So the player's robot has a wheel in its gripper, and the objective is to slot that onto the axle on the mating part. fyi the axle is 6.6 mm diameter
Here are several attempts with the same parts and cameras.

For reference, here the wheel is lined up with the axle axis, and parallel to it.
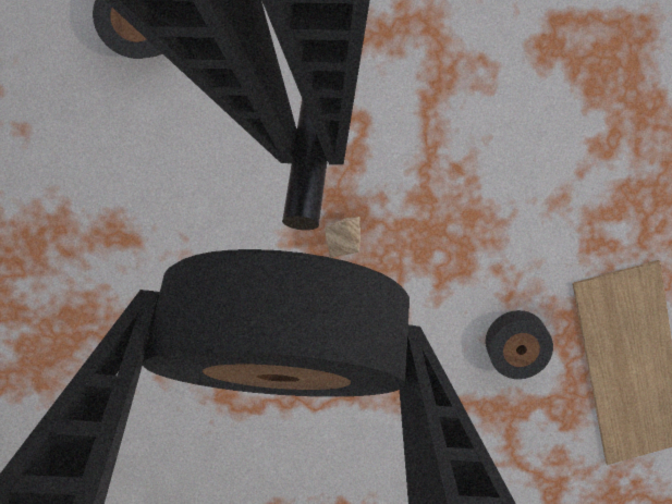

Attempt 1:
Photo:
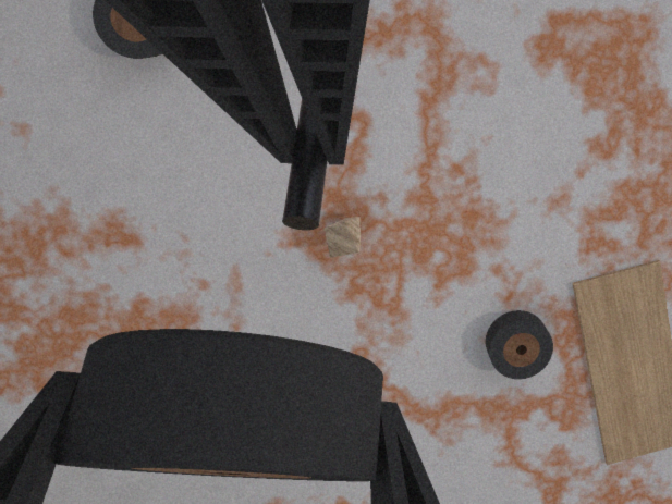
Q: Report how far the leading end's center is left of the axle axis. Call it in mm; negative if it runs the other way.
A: +5.5
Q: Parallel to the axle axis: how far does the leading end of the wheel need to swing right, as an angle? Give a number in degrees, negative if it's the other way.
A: 0
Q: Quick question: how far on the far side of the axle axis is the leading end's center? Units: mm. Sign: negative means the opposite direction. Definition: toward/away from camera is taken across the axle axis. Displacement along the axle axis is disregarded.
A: -10.0
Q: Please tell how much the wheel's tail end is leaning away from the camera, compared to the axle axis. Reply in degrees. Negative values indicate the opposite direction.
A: 0
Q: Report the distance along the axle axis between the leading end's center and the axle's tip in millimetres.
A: 26.6 mm

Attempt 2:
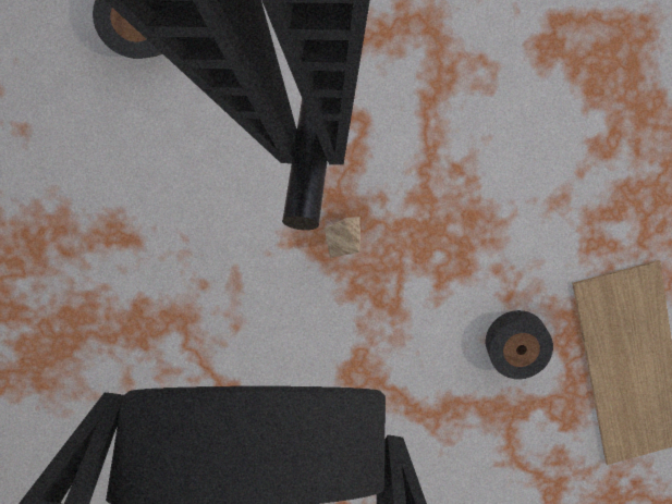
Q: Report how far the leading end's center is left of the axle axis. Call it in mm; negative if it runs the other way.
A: +2.5
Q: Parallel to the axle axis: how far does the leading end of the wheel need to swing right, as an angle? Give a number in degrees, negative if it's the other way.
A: +4
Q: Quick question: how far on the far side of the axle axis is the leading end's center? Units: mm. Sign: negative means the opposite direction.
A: +3.3
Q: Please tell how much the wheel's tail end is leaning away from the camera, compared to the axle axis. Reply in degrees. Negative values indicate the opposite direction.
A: +5
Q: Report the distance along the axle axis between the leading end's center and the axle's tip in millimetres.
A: 28.9 mm
